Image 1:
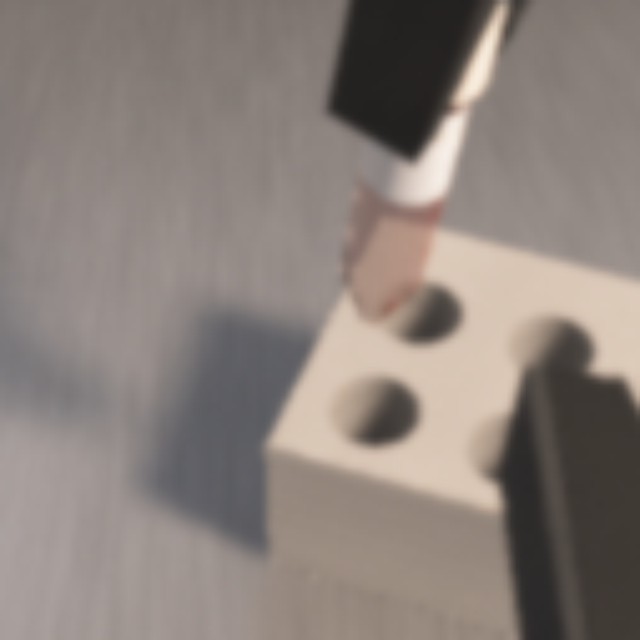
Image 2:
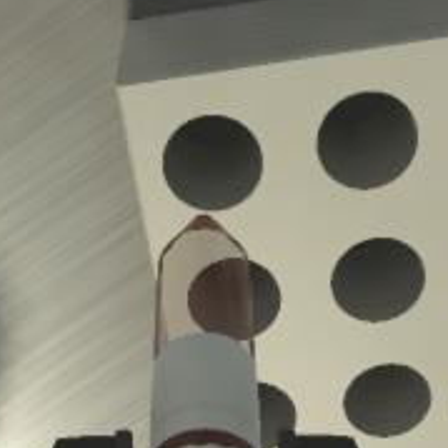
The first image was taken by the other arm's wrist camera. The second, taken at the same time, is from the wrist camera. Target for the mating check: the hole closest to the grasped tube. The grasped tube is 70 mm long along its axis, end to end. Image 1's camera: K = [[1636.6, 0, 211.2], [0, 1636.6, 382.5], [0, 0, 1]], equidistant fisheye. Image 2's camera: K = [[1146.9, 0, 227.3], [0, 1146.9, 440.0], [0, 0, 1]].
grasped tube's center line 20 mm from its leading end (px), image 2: [204, 304]
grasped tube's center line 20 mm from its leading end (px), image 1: [389, 237]
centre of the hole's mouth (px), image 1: [374, 410]
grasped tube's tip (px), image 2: [203, 223]
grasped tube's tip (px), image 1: [370, 317]
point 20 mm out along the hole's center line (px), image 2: [213, 213]
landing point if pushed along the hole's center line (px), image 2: [203, 160]
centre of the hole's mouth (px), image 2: [212, 164]

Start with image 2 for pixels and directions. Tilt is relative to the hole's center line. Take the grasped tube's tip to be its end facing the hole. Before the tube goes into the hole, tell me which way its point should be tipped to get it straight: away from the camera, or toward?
Away

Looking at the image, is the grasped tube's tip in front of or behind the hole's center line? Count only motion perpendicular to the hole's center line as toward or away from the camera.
in front

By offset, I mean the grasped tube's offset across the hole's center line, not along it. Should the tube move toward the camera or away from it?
away
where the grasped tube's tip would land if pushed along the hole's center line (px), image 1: [367, 415]
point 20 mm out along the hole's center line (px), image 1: [377, 334]
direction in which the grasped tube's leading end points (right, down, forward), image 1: [-0.08, 0.60, 0.80]

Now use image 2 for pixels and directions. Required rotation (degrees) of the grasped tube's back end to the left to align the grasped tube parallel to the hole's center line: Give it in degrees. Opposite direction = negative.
0
